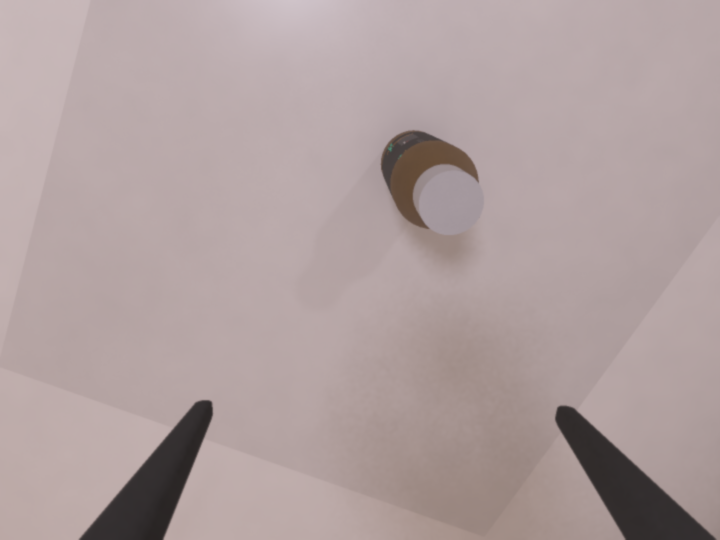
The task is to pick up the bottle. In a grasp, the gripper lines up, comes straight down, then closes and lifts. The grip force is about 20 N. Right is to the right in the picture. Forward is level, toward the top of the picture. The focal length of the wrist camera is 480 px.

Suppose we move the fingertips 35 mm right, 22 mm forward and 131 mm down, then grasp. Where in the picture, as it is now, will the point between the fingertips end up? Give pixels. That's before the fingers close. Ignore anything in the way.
(442, 194)

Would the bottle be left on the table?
No
